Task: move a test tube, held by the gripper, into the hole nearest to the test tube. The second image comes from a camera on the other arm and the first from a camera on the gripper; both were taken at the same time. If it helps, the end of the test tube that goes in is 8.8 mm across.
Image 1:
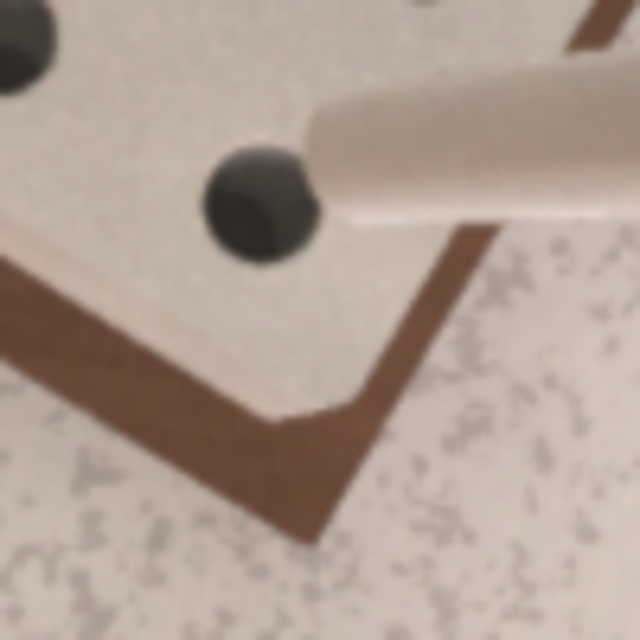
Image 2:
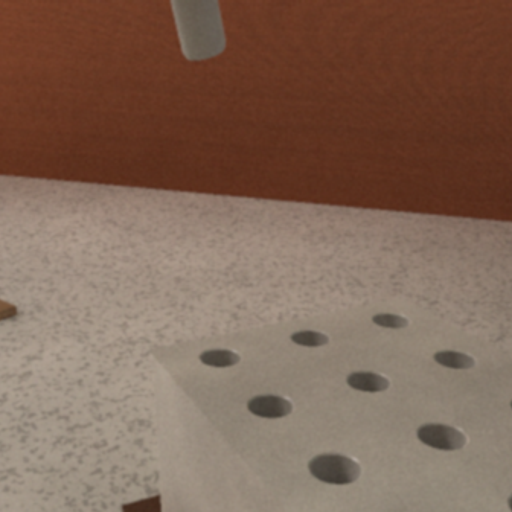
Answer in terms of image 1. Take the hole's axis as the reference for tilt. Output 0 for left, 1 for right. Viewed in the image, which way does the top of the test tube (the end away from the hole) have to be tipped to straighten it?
0
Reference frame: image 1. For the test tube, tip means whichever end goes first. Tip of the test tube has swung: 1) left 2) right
1
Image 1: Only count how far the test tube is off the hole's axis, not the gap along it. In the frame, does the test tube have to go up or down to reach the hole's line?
It has to go up in the frame.
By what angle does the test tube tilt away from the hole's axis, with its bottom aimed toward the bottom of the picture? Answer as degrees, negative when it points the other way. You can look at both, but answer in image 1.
-3.2
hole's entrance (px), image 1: x=262, y=203
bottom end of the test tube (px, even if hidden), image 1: x=361, y=153
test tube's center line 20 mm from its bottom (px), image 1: x=500, y=141
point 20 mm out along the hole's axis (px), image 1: x=283, y=180
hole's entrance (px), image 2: x=220, y=357
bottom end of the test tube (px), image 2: x=205, y=52
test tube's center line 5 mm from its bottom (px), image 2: x=199, y=24
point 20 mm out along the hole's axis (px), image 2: x=220, y=280
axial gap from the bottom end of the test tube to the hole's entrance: 0.0668 m
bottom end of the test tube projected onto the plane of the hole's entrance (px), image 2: x=210, y=355
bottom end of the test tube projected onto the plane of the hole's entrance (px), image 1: x=269, y=236
